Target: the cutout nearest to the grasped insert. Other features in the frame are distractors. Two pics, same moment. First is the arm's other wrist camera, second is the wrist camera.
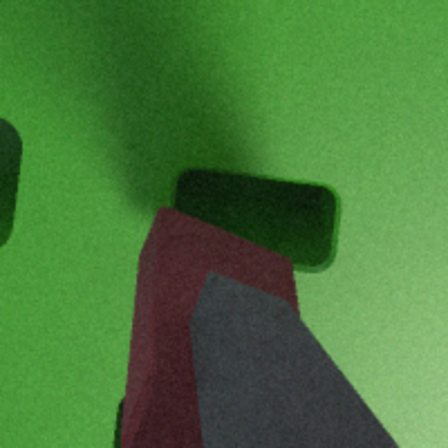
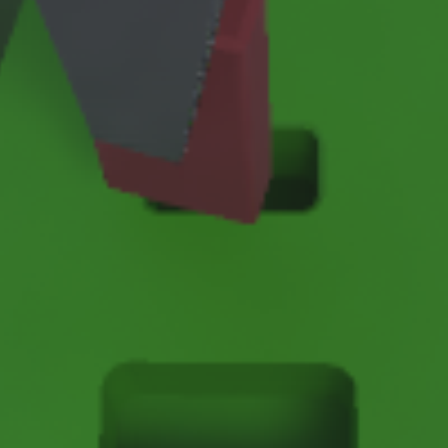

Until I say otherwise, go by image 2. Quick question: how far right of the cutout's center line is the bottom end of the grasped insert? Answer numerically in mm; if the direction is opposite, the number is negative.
-4
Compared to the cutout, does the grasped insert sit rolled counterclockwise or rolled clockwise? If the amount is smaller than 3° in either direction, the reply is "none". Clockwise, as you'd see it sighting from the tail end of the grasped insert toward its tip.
clockwise
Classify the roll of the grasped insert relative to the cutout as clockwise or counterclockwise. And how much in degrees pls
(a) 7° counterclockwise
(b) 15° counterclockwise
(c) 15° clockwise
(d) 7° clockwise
c
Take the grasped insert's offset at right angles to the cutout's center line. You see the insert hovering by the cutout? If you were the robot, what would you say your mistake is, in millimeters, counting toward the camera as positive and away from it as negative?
+2 mm
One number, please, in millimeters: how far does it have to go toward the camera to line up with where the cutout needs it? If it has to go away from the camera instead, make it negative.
-2 mm
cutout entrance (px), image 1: [253, 219]
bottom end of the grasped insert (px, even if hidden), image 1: [215, 258]
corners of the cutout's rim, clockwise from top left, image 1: [178, 169], [339, 189], [329, 270], [168, 249]
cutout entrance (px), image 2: [230, 167]
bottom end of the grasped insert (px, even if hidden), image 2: [188, 177]
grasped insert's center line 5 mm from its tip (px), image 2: [186, 160]
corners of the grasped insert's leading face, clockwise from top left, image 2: [129, 137], [263, 172], [249, 219], [114, 183]
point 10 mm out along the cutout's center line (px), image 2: [227, 136]
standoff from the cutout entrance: 5 mm
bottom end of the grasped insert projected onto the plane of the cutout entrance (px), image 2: [191, 193]
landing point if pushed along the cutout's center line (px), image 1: [215, 240]
